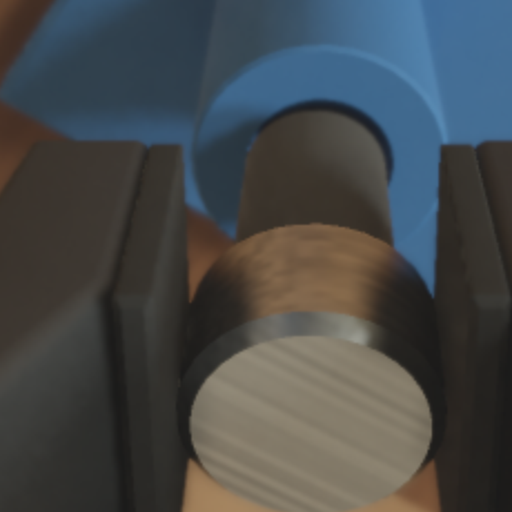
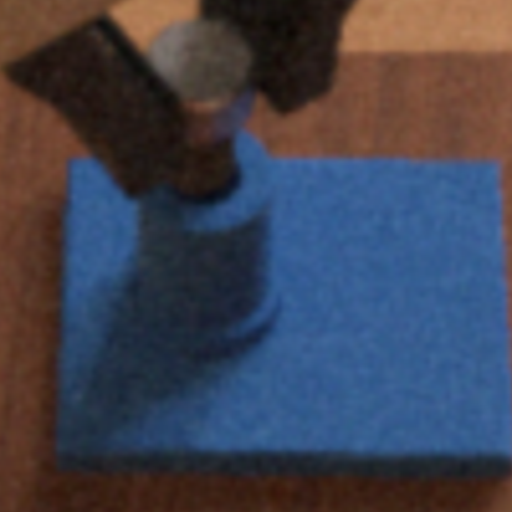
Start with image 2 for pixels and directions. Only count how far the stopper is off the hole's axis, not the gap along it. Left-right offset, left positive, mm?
1 mm
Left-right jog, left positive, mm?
-1 mm
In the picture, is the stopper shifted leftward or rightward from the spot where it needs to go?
It's shifted leftward.
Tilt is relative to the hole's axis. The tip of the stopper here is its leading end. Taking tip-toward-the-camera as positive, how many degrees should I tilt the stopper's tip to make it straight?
2.9 degrees
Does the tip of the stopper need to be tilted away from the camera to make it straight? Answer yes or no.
no
